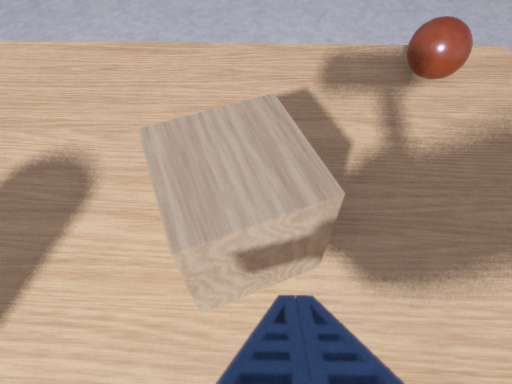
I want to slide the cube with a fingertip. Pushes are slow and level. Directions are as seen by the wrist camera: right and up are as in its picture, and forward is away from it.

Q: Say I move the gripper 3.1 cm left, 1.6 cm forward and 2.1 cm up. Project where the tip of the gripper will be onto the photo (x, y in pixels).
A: (203, 233)

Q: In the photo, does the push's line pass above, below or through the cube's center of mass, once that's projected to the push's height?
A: Below it

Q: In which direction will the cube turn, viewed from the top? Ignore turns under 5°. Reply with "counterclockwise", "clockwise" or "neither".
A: clockwise
